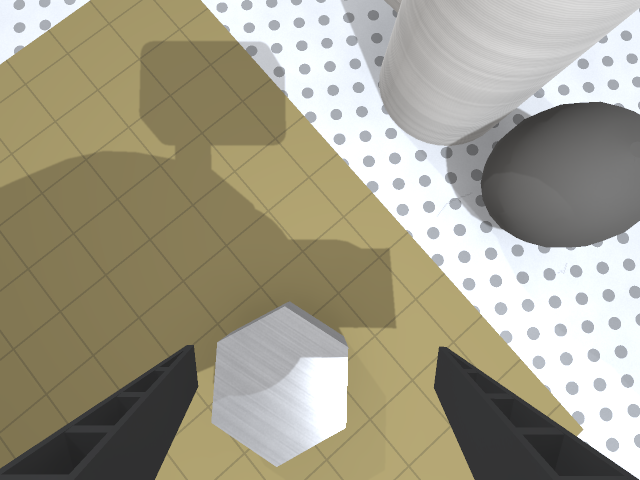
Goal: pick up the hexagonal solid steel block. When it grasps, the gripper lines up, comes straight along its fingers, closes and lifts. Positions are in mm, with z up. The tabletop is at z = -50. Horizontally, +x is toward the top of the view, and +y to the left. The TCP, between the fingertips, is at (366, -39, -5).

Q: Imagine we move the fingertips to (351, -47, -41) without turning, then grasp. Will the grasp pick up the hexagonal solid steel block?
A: No.

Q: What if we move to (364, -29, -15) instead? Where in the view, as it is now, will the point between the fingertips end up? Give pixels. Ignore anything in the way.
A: (292, 365)

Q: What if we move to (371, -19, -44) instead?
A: (276, 330)
